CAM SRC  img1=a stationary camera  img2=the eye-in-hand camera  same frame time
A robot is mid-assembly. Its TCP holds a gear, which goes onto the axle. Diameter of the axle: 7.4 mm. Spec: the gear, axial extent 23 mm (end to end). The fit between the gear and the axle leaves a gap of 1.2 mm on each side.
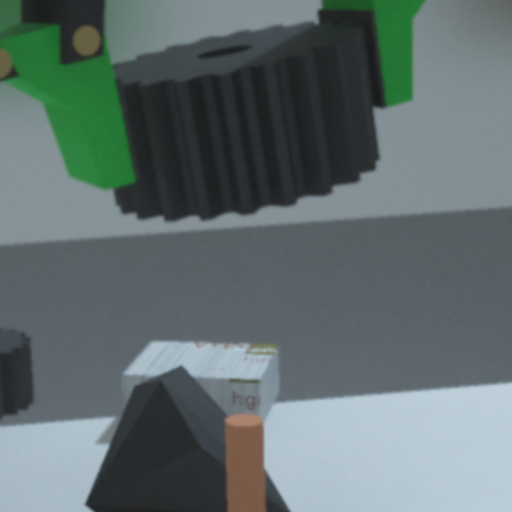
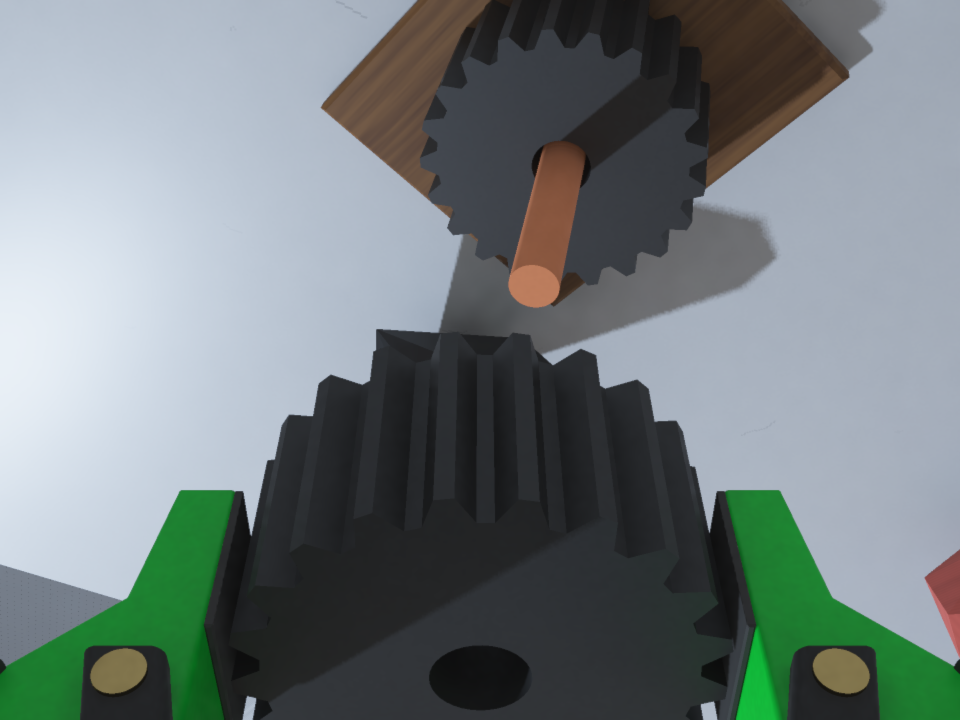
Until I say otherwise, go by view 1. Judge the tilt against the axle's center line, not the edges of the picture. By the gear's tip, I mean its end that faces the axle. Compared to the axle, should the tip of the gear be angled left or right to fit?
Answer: Left.
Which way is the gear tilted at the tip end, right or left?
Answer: Right
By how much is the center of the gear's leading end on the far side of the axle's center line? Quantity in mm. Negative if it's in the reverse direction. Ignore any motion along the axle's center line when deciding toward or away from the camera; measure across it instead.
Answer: -2.8
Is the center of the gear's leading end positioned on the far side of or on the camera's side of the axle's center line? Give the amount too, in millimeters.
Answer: camera's side, 2.8 mm
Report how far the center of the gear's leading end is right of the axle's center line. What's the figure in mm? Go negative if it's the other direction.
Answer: 1.3
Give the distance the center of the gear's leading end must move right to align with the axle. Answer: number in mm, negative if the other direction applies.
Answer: -1.3
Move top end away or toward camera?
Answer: away
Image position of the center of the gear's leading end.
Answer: [245, 180]
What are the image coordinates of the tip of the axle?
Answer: [244, 420]
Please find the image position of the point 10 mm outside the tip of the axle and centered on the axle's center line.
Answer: [243, 370]
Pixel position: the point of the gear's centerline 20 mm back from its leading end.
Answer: [227, 71]
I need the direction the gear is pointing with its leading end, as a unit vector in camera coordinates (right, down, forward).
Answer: [0.21, 0.92, 0.32]
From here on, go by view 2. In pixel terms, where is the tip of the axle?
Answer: [533, 286]
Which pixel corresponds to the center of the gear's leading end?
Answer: [480, 504]
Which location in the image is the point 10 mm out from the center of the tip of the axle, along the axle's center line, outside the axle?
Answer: [524, 328]
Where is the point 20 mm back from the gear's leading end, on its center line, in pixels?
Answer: [480, 649]
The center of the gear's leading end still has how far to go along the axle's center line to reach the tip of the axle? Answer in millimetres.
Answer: 46.8 mm
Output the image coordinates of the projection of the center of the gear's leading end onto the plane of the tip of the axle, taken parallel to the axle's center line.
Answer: [535, 268]
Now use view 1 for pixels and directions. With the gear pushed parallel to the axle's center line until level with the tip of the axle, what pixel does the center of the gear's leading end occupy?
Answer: [251, 424]
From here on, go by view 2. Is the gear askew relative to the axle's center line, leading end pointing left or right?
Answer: left
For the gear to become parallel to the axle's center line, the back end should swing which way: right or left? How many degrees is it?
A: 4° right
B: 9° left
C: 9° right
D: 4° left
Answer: B
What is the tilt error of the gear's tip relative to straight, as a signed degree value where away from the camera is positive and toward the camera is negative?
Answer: +3°
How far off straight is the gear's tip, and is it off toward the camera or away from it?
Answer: 3°, away from the camera
